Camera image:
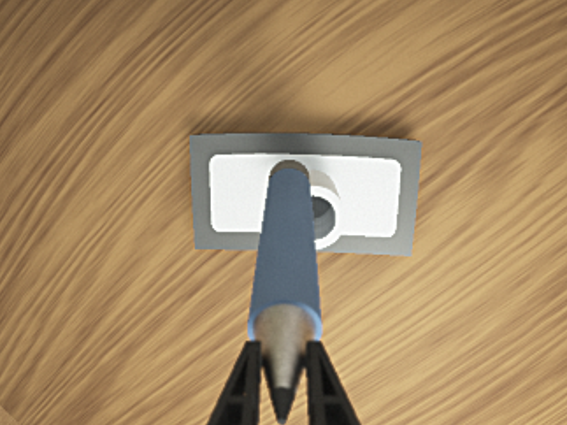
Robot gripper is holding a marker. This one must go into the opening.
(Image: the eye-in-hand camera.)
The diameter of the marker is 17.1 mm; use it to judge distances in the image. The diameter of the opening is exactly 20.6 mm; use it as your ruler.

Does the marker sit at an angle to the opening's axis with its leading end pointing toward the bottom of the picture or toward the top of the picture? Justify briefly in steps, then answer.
Leading end at (289, 177)
50 mm back along its center line: (287, 230)
If it were straight, that would be at (282, 199)
The difference has a component of 32.5 px toward the bottom of the picture
At about 3.06 px/mm, that's 32.5 / 3.06 = 10.6 mm
Its tail end leans asin(10.6 / 50) = 12° that way, so its leading end points toward the top of the picture
=> Up

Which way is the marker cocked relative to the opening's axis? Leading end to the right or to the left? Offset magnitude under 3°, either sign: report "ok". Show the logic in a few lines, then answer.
Leading end at (289, 177)
50 mm back along its center line: (287, 230)
If it were straight, that would be at (282, 199)
The difference has a component of 4.6 px to the right
At about 3.17 px/mm, that's 4.6 / 3.17 = 1.5 mm
Its tail end leans asin(1.5 / 50) = 2° that way, so its leading end points to the left
=> ok

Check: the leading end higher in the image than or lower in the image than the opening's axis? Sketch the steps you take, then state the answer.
Leading end at (289, 177), opening at (313, 218)
Gap along the axis ≈ 4.3 mm
Pushed straight in, it lands at (289, 176)
Its miss has a component of 41.1 px toward the top of the picture
Scale that way ≈ 2.24 px/mm
Offset = 41.1 / 2.24 = 18.3 mm
=> Higher

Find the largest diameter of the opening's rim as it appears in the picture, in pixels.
47

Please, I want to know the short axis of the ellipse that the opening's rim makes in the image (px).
45
